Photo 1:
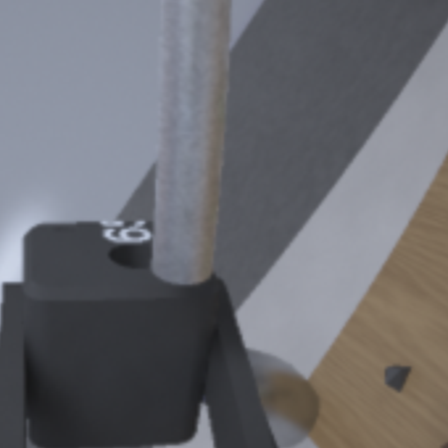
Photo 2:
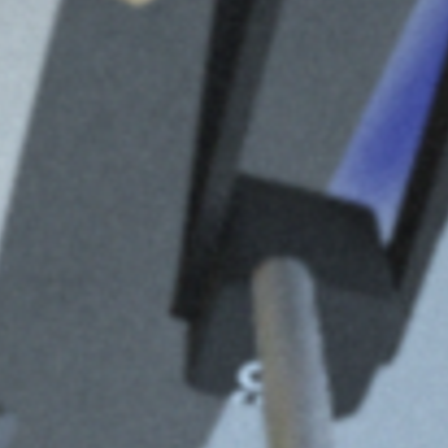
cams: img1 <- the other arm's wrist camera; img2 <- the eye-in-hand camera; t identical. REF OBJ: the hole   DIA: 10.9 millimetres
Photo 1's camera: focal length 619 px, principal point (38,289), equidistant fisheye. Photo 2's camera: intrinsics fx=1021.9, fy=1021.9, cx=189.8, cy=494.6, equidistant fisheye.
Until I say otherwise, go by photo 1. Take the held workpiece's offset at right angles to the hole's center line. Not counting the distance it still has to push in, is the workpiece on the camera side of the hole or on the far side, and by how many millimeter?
On the camera side, 15.6 mm.

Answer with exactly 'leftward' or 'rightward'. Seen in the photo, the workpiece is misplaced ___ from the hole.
rightward

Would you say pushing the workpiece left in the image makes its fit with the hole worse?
No
